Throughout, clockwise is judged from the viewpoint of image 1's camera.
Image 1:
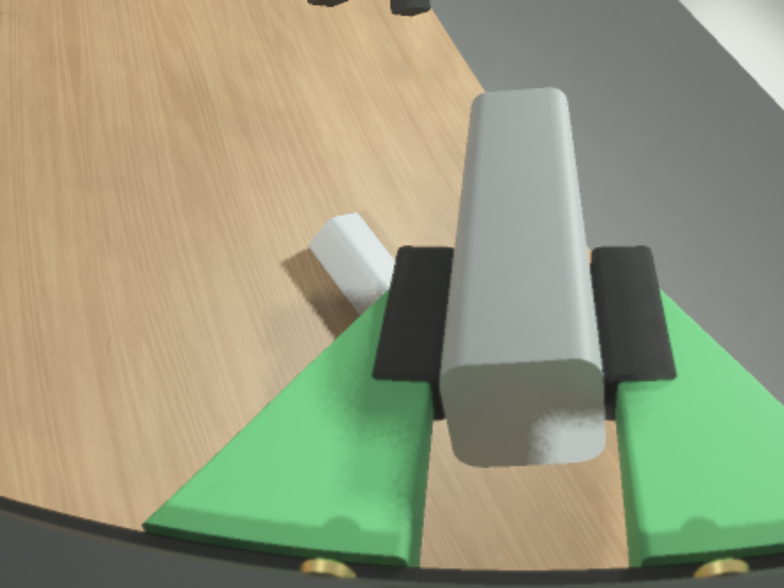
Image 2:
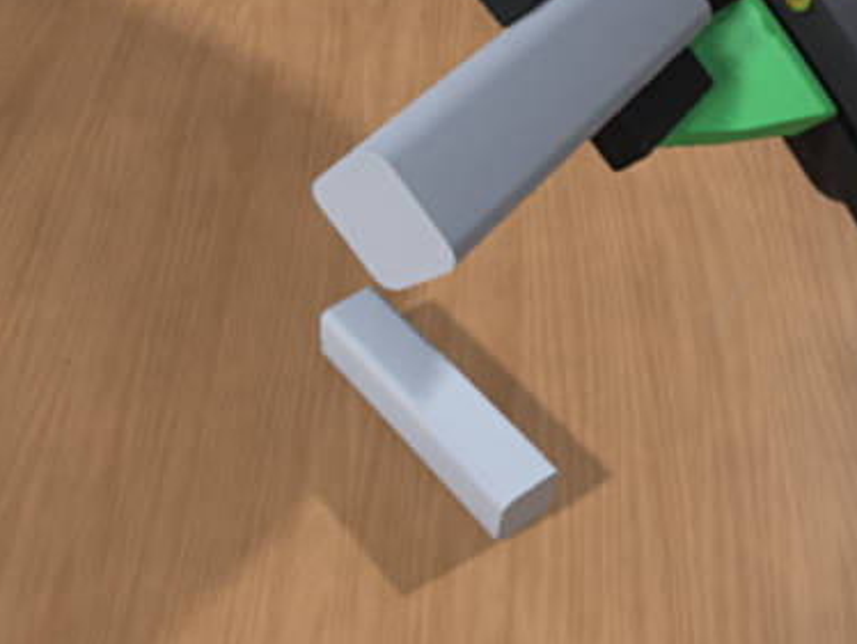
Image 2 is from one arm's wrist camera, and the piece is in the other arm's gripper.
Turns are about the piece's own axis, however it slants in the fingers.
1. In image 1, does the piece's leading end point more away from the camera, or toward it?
Away

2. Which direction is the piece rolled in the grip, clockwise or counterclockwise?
Counterclockwise
